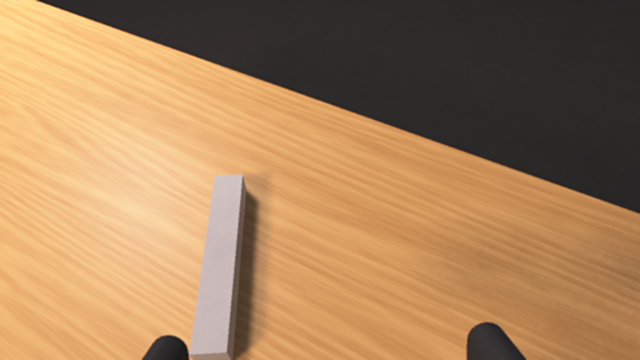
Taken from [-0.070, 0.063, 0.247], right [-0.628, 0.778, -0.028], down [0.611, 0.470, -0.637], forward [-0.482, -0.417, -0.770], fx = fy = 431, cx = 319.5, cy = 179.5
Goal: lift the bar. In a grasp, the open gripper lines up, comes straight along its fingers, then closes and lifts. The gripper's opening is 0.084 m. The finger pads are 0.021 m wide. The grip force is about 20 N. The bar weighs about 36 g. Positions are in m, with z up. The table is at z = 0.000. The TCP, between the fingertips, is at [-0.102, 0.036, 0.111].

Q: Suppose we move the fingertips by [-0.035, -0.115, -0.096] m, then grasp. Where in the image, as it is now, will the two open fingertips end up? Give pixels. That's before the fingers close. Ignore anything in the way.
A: [154, 247] and [288, 242]

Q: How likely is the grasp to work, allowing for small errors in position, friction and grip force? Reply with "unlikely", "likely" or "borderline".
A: likely

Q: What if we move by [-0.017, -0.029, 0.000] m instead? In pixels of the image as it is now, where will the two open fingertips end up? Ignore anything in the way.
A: [173, 273] and [413, 263]

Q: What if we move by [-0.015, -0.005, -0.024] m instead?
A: [228, 343] and [456, 334]

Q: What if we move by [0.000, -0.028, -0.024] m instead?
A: [157, 336] and [382, 327]
